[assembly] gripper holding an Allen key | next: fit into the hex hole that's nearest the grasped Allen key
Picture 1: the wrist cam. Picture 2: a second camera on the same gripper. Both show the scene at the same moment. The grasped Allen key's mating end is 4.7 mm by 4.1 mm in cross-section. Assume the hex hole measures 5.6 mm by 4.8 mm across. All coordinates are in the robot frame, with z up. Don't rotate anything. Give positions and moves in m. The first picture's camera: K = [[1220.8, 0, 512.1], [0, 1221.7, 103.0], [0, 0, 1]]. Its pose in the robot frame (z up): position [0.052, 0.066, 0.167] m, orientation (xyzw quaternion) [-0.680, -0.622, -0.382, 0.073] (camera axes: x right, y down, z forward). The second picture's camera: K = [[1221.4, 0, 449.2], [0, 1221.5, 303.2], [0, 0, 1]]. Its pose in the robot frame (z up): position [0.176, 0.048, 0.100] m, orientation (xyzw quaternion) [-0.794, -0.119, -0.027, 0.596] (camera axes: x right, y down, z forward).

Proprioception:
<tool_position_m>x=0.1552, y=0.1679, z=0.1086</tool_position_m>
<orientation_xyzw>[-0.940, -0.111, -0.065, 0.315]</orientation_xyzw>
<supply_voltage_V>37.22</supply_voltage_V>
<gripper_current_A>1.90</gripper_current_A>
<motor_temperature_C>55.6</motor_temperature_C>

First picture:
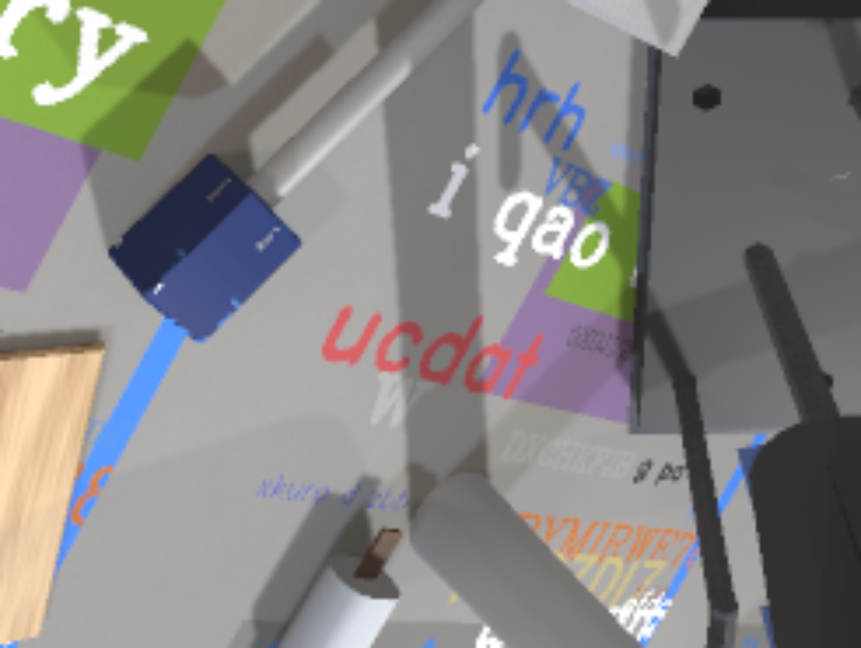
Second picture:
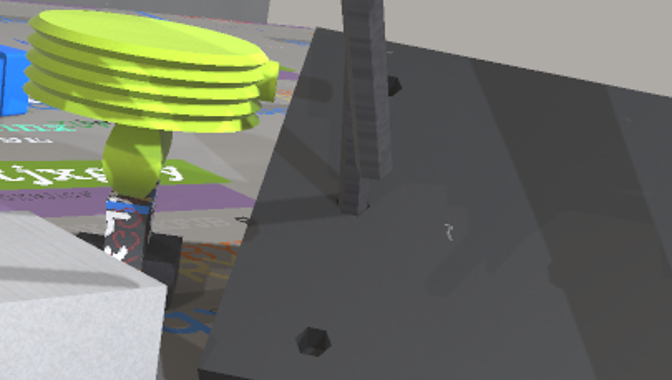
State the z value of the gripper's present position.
0.1086 m
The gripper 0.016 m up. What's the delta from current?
x=0.0000, y=0.0000, z=0.0160
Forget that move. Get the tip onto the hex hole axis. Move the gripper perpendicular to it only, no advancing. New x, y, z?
x=0.1488, y=0.1649, z=0.1067
